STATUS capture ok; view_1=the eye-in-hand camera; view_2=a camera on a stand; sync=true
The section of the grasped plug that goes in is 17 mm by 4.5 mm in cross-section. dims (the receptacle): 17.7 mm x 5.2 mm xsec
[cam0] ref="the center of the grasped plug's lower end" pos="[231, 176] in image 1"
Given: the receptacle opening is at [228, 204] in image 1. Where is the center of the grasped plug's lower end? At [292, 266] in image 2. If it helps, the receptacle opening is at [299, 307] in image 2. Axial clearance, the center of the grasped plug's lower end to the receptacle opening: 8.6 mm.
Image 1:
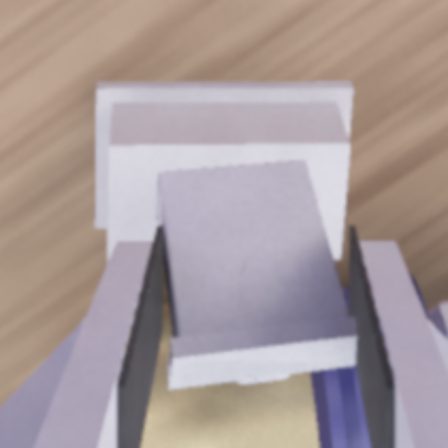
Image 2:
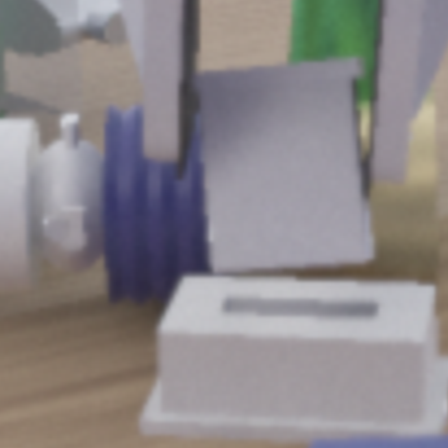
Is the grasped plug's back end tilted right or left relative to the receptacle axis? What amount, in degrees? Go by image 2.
3.8° left

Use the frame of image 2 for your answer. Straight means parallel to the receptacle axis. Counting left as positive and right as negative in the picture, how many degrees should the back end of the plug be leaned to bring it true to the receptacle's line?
-3.8°

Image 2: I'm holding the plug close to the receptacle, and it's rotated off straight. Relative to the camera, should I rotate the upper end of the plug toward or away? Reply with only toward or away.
toward

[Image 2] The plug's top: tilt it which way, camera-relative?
Toward the camera.

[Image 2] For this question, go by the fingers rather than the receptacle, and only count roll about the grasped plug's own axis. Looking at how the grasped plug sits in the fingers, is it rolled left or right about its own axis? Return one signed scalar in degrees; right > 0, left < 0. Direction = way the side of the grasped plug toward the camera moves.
-5.6

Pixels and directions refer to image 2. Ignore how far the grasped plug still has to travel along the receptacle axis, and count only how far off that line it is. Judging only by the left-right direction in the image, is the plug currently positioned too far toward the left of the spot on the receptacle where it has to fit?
Yes

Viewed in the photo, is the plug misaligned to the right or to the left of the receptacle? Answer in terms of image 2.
Left

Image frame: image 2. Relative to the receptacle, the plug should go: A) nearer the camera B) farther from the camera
B

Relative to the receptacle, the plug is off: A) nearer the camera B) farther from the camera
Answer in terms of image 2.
A
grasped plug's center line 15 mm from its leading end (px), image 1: [255, 298]
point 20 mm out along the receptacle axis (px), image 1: [241, 323]
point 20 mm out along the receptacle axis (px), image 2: [296, 136]
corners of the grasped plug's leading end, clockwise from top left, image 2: [211, 274], [219, 271], [373, 259], [368, 262]
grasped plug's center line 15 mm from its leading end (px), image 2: [280, 127]
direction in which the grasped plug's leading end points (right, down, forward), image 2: [0.09, 1.00, -0.04]
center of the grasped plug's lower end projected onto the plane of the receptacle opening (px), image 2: [294, 342]
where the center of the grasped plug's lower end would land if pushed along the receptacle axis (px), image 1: [225, 134]
